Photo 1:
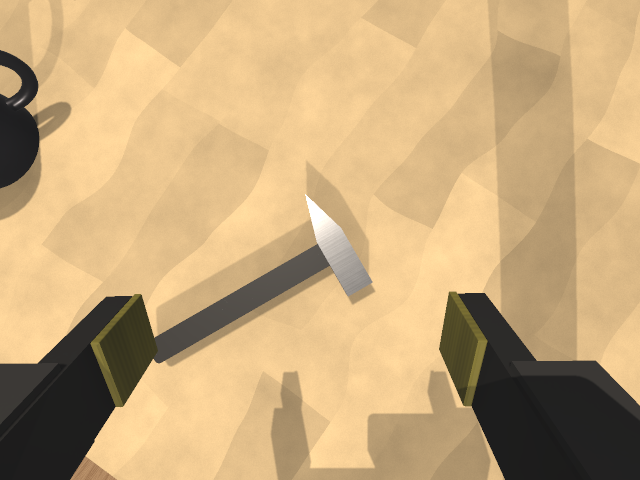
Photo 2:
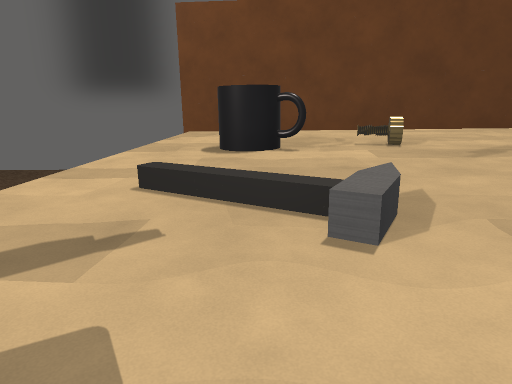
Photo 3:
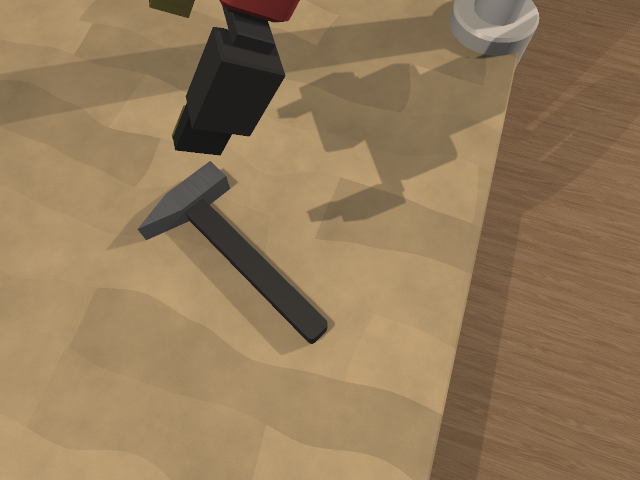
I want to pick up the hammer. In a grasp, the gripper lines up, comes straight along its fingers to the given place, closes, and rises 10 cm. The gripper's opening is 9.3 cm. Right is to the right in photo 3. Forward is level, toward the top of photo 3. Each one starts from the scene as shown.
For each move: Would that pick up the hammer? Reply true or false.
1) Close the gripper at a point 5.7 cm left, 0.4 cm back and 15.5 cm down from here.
true
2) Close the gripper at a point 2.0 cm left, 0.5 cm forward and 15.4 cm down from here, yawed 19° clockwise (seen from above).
true
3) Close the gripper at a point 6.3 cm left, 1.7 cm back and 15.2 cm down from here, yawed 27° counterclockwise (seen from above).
true
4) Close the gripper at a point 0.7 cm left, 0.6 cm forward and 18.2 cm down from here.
false
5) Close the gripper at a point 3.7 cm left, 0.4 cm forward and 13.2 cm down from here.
false
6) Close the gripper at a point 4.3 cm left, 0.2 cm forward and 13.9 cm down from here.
false
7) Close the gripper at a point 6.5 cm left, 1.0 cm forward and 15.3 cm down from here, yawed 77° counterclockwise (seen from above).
false
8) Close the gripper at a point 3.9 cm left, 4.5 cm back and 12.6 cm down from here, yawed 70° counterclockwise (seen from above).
false
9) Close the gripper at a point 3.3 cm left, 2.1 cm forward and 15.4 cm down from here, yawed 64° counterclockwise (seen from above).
true
